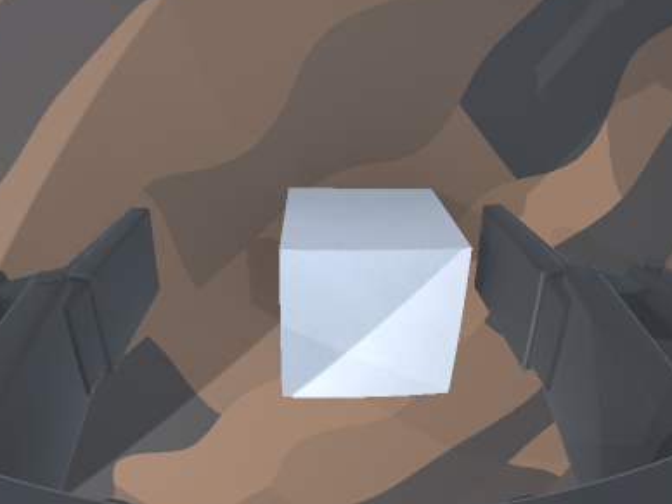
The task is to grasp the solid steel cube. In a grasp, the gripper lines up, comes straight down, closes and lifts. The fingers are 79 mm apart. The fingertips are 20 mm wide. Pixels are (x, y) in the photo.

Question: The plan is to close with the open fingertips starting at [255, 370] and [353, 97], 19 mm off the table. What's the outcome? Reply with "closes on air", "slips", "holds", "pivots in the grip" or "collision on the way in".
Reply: holds
